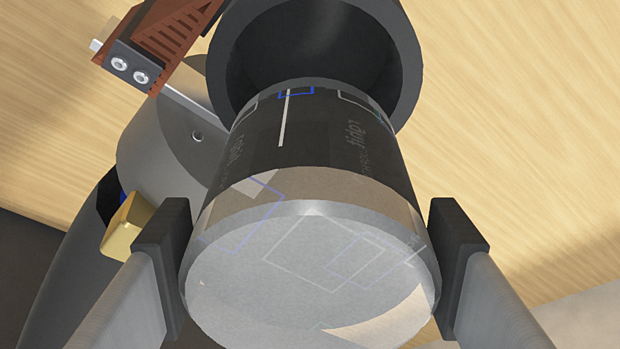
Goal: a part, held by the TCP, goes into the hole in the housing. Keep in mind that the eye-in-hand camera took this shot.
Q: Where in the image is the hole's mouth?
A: (314, 89)
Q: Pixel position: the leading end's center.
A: (312, 153)
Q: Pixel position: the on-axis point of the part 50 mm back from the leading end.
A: (310, 261)
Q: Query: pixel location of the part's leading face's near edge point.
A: (311, 80)
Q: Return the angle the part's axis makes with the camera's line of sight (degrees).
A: 33°
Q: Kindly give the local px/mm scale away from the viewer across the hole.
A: 2.6
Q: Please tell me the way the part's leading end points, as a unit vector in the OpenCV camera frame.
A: [0.01, -0.59, 0.81]
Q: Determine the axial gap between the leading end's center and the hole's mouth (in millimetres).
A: 11.0 mm
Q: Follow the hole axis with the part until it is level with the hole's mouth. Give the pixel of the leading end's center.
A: (312, 135)
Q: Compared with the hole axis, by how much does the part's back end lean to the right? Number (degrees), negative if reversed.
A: -1
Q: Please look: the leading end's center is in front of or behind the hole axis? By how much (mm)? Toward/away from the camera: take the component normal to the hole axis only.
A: Behind, 19.7 mm
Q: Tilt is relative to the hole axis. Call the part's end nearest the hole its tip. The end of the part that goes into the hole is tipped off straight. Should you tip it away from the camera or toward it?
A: toward
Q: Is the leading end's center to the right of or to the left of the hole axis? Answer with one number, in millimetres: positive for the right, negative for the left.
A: -1.0
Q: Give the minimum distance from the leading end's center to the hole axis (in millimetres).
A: 19.7 mm
